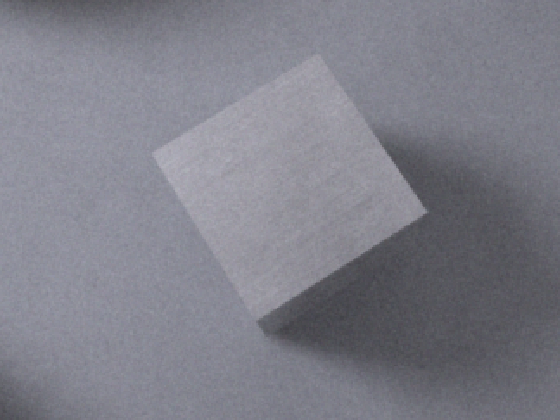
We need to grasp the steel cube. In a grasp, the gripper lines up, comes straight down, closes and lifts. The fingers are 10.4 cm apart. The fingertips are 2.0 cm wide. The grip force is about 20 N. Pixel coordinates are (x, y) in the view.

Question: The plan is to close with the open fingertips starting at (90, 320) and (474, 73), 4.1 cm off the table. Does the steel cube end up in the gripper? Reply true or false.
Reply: true
